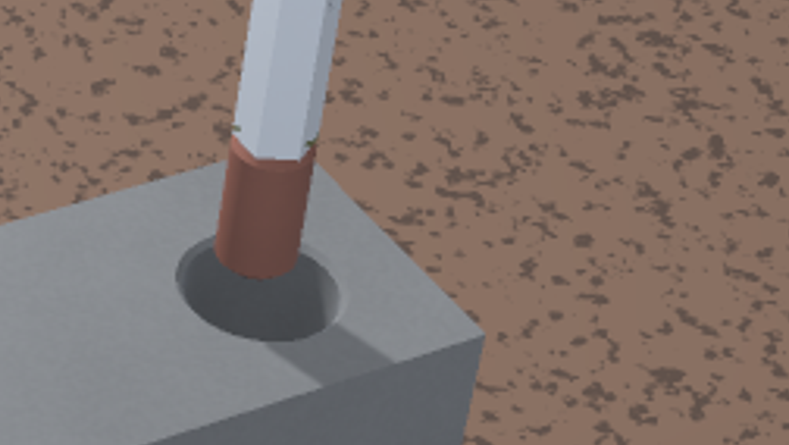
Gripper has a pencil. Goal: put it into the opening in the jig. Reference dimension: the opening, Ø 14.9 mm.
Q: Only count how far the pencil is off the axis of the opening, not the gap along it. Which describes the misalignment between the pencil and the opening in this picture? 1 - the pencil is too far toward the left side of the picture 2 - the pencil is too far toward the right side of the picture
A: 1
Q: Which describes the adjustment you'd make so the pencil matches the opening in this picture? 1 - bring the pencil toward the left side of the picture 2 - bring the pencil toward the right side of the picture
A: 2
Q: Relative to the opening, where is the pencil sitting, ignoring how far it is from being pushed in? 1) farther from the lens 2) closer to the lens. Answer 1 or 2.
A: 2
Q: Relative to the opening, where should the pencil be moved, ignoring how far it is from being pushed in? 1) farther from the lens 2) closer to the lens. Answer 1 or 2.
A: 1
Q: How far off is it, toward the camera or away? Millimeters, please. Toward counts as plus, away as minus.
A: +2.3 mm
